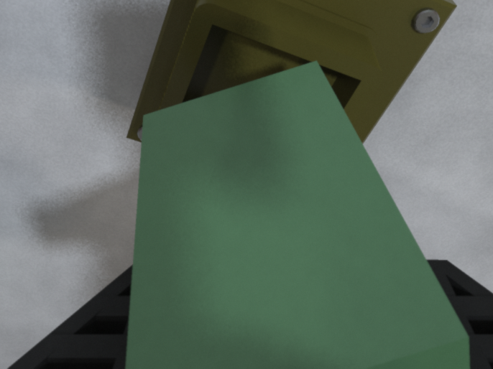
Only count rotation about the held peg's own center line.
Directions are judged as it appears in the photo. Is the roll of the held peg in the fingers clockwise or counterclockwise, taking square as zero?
counterclockwise
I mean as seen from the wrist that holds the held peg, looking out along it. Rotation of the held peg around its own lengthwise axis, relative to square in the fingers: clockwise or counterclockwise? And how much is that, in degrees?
15.0° counterclockwise
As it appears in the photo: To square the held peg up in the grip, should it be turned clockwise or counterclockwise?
clockwise
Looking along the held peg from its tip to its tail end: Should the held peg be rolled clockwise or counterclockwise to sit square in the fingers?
counterclockwise
